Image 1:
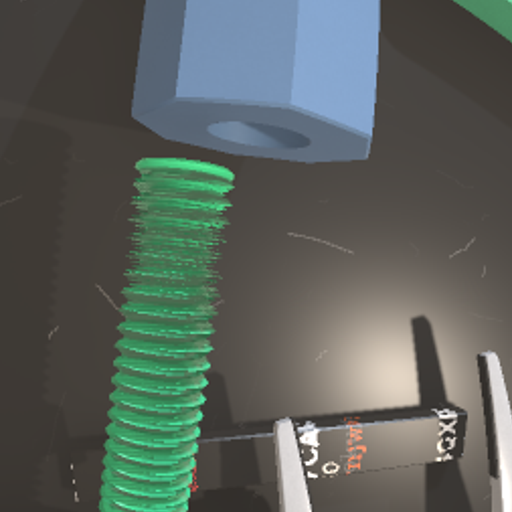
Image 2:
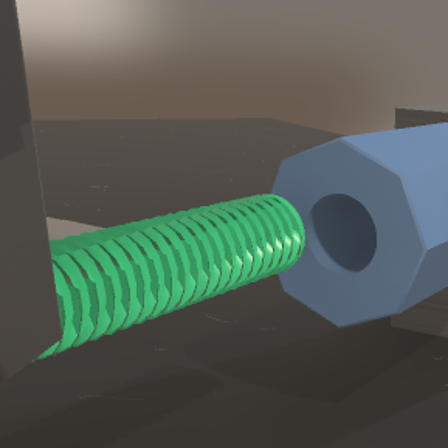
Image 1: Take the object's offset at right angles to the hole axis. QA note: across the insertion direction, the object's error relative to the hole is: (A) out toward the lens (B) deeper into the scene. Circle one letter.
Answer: A
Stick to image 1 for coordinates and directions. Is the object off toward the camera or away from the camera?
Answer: toward the camera
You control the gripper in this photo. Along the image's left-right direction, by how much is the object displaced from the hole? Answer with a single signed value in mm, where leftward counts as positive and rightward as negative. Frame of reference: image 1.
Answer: +13.7 mm
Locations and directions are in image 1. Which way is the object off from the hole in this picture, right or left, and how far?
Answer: Left, 13.7 mm
